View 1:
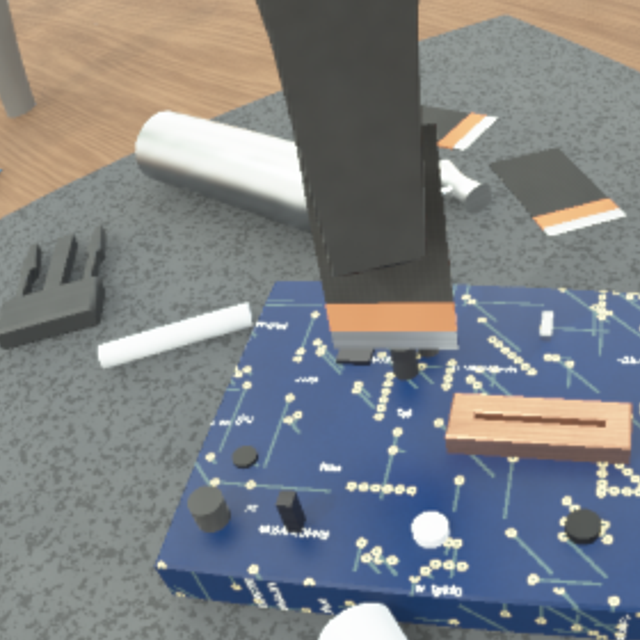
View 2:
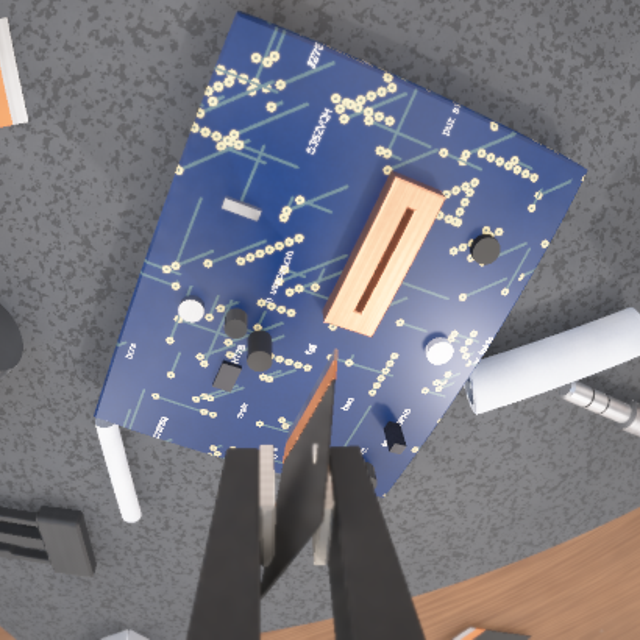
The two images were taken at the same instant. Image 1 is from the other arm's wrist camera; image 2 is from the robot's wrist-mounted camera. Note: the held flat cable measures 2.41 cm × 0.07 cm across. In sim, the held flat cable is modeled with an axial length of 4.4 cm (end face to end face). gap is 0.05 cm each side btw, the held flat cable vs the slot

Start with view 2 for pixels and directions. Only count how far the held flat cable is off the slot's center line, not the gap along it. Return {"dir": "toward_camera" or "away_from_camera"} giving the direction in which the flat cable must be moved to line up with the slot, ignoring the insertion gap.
{"dir": "toward_camera"}
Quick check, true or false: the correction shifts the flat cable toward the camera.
True
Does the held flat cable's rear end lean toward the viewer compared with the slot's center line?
yes
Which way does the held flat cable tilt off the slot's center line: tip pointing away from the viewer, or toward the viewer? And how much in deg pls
away, 3 deg
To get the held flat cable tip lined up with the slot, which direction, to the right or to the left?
right
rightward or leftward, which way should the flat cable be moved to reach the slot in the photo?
rightward
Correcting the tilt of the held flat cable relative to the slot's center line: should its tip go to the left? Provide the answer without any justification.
yes
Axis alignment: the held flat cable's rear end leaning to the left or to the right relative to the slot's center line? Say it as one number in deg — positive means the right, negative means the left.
-8
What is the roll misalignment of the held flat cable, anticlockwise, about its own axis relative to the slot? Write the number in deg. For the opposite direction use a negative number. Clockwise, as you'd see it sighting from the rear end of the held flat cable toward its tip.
1
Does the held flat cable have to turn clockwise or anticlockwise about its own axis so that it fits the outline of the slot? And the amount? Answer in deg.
clockwise, 1 deg
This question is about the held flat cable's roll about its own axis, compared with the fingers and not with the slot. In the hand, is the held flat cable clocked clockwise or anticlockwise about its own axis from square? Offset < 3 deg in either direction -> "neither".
clockwise
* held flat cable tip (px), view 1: (395, 347)
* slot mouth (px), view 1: (539, 418)
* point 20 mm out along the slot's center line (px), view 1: (539, 341)
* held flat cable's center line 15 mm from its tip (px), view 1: (385, 279)
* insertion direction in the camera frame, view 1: [0.05, 0.64, 0.77]
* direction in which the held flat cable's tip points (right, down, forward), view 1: [0.06, 0.74, 0.67]
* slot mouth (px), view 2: (384, 263)
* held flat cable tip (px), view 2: (311, 393)
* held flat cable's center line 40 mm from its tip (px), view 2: (290, 545)
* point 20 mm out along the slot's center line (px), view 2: (405, 312)
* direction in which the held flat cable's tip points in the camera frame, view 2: [0.14, -0.31, 0.94]
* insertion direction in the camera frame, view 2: [0.00, -0.33, 0.94]
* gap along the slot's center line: 12.0 mm
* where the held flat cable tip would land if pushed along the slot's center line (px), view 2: (308, 359)
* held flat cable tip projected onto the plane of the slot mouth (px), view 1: (403, 391)
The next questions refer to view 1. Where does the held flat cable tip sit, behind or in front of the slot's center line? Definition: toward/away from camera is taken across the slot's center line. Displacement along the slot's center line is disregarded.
behind
